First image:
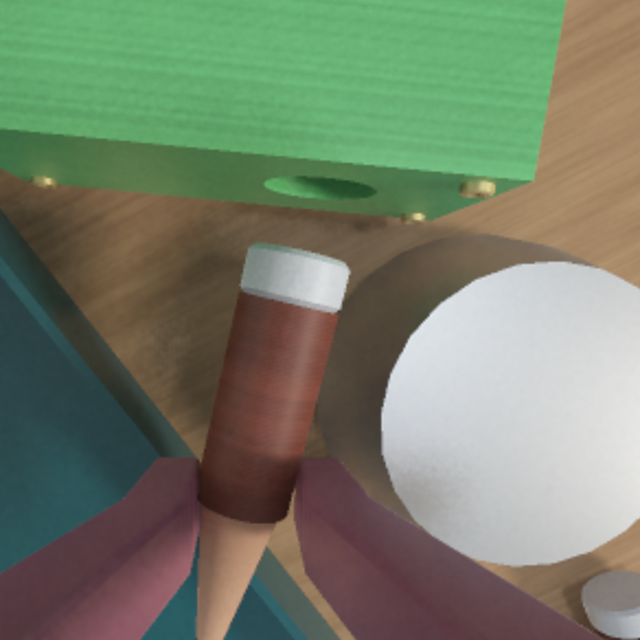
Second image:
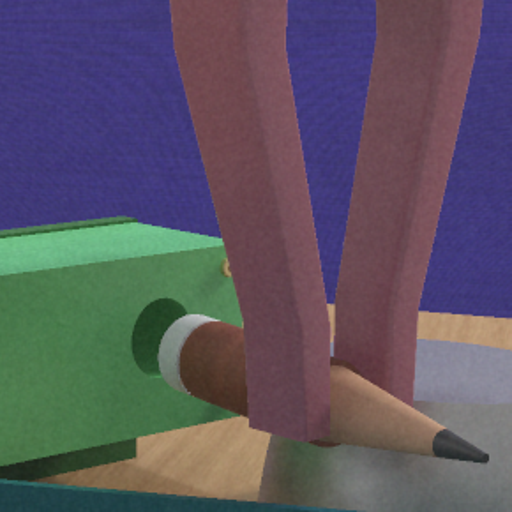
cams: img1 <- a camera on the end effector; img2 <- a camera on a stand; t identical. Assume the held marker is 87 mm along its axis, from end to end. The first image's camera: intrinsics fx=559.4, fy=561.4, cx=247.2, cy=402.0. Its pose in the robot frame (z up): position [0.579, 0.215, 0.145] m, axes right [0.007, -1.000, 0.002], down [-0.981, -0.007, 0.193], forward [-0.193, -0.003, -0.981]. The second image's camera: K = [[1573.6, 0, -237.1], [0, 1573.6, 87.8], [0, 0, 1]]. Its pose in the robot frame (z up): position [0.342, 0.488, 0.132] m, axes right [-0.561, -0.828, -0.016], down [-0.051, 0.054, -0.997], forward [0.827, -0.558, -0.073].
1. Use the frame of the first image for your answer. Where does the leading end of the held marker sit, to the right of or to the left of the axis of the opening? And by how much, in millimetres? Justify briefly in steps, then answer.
Leading end at x=300, y=253, opening at x=319, y=189
Gap along the axis ≈ 10.9 mm
Pushed straight in, it lands at x=307, y=188
Its miss has a component of 12.4 px to the left
Scale that way ≈ 5.84 px/mm
Offset = 12.4 / 5.84 = 2.1 mm
Answer: left, 2.1 mm
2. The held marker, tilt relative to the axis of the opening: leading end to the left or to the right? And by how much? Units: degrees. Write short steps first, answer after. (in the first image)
Leading end at x=300, y=253
50 mm back along its center line: x=238, y=514
If it were straight, that would be at x=272, y=520
The difference has a component of 34.1 px to the left
At about 5.17 px/mm, that's 34.1 / 5.17 = 6.6 mm
Its tail end leans asin(6.6 / 50) = 8° that way, so its leading end points to the right
Answer: right, 8 deg
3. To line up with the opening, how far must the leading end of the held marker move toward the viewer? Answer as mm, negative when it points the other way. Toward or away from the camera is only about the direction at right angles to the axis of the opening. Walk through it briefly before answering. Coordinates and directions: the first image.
The first image: leading end at x=300, y=253, opening at x=319, y=189
The second image: leading end at x=188, y=352, opening at x=161, y=337
Let g be the gap along the axis, d the offset away from the first image's camera, and s the offset to the right in the first image
s ≈ -2.1 mm
In the first image it looks 10.9 mm out along the axis: 0.98 g + 0.18 d = 10.9
In the second image it looks 1.6 mm across the axis (down is positive): 0.91 d - 0.41 s = 1.6
Solving: g = 11.0 mm, d = 0.8 mm
Answer: 0.8
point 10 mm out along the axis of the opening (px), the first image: x=313, y=249
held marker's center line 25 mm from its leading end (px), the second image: x=259, y=377
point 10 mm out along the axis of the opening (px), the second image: x=192, y=346
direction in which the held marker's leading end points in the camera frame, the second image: [-0.37, -0.07, 0.93]
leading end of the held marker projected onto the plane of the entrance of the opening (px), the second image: x=155, y=343
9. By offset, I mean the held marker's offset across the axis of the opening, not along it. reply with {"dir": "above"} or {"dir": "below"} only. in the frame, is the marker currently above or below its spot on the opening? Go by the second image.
{"dir": "below"}
